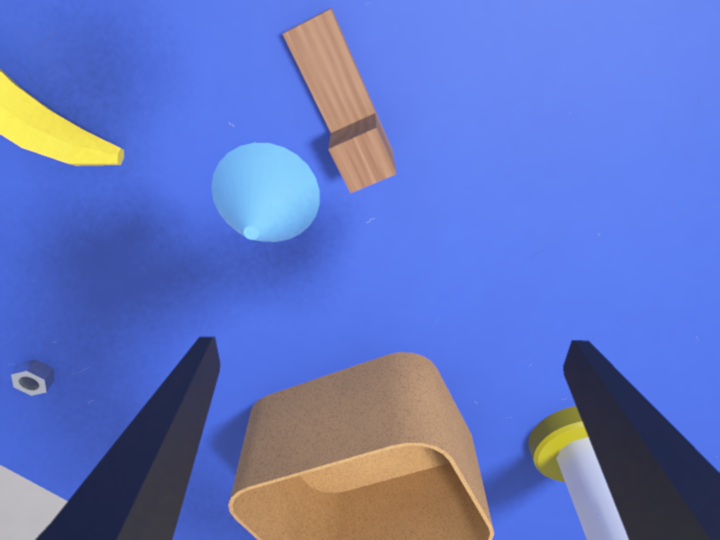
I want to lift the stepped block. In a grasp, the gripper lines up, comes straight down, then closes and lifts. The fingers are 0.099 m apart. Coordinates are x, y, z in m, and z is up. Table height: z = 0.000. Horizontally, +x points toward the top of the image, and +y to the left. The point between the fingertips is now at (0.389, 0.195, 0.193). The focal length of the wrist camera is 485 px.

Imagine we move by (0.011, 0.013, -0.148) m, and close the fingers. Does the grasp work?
No

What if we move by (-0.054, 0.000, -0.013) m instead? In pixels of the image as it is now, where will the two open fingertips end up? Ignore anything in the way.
(250, 435) and (520, 437)

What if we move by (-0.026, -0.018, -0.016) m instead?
(294, 375) and (586, 378)
